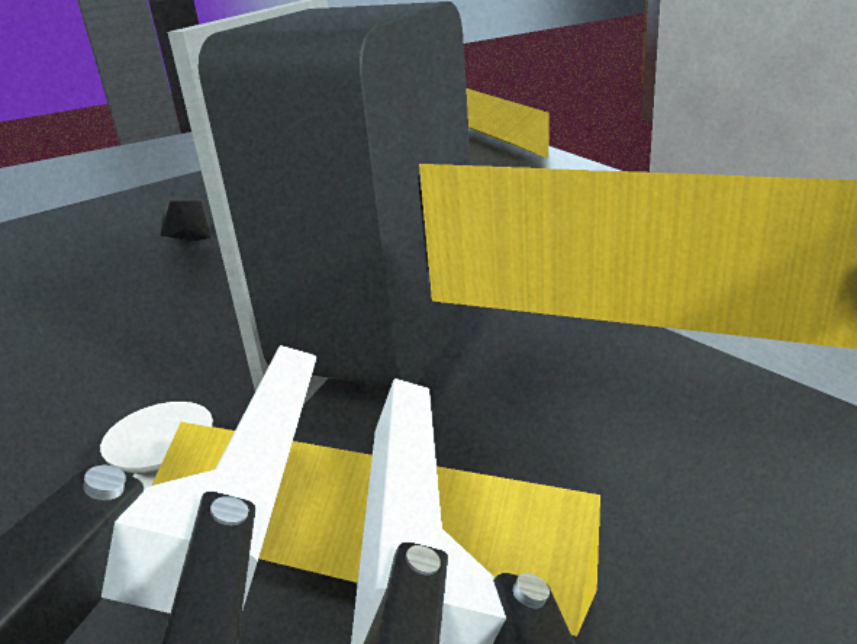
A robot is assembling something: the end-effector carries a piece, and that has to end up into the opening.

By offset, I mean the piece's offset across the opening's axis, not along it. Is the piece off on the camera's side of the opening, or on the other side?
the camera's side

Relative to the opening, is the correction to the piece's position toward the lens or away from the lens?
Away from the lens

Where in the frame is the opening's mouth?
x=435, y=220

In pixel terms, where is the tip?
x=441, y=220

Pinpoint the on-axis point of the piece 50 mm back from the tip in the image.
x=705, y=238

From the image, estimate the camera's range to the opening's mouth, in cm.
21.3 cm

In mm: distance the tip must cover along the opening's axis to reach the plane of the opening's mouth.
25 mm

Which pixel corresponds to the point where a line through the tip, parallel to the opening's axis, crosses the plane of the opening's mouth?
x=332, y=213
